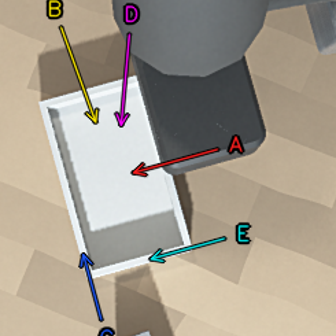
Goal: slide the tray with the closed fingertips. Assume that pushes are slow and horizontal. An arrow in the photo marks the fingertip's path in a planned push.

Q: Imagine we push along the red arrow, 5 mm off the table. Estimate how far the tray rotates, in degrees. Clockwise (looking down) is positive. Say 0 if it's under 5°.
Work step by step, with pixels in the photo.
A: The push goes from [217, 149] to [133, 172].
In the photo, it goes mostly left.
The center of mass is at [115, 177].
The push's line passes through the center of mass.
Pushing left, through the center of mass, slides it with almost no turn.
Answer: 0
